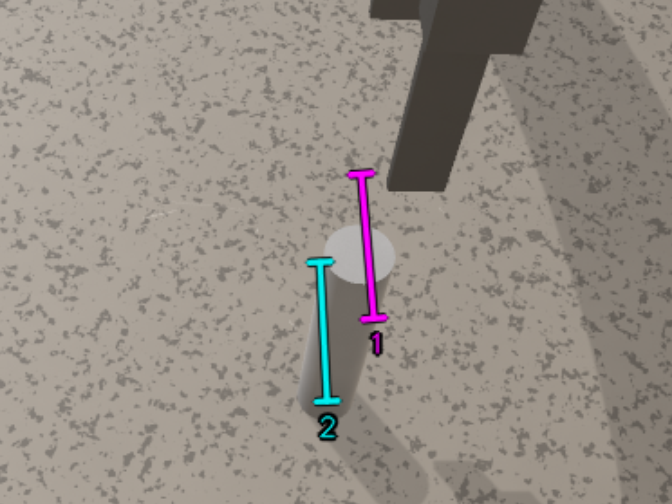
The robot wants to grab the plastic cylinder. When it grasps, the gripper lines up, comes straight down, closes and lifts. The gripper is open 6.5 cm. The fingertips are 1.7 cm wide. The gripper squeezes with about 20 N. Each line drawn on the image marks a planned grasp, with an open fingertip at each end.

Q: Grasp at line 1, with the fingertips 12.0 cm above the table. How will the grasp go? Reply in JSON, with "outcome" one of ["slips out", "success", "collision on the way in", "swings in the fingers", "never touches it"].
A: {"outcome": "never touches it"}
